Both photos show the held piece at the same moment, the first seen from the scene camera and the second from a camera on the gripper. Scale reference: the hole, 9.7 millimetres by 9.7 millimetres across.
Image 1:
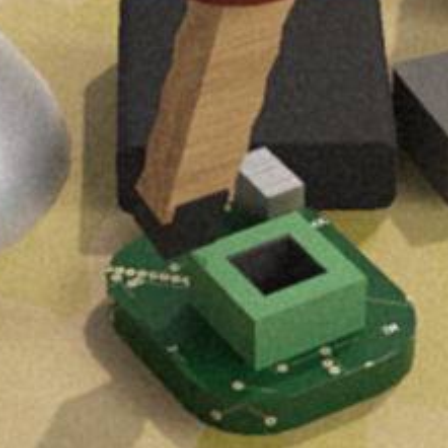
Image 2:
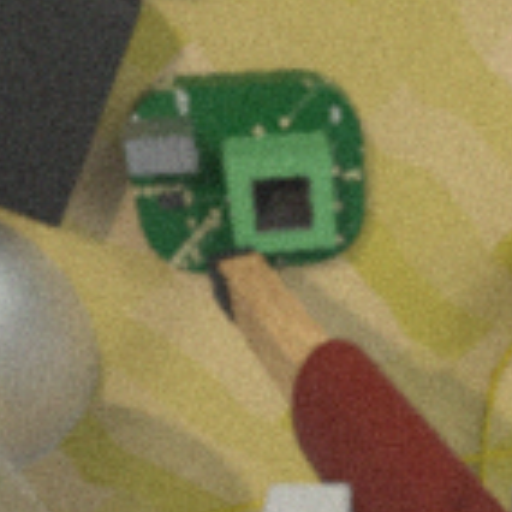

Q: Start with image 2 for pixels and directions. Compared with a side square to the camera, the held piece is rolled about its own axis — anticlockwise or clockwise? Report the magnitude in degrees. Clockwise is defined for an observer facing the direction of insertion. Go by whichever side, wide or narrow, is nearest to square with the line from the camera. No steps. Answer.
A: 24 degrees clockwise

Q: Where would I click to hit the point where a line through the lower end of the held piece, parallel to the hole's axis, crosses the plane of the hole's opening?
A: (230, 262)

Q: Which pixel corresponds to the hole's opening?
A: (282, 204)

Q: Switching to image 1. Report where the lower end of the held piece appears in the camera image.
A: (173, 232)

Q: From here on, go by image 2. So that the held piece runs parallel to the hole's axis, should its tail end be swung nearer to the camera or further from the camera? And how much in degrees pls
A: 5 degrees further

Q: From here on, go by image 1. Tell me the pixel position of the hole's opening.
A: (276, 264)

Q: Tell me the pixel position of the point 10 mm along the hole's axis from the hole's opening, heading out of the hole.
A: (276, 206)

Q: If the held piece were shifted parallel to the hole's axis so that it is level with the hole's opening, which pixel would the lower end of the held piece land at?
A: (173, 250)

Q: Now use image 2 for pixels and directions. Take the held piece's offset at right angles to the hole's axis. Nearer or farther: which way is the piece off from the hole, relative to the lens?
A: Farther

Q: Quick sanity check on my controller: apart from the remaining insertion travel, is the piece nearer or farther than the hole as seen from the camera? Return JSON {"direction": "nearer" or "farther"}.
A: {"direction": "farther"}

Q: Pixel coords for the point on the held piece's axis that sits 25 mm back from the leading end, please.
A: (277, 330)

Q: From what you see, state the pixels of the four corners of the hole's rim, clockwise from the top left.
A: (252, 181), (308, 176), (311, 227), (258, 231)

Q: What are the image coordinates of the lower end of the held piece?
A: (231, 270)

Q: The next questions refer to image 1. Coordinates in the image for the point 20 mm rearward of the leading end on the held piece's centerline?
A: (201, 133)

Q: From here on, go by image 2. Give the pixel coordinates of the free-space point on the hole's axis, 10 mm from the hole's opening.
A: (287, 231)

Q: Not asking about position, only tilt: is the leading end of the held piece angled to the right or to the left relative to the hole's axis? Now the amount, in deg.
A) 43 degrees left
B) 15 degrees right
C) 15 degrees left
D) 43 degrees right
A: C

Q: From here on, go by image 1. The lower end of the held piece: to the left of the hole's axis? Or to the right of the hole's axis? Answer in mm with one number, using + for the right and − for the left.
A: -14.3

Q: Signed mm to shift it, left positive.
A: -14.3 mm
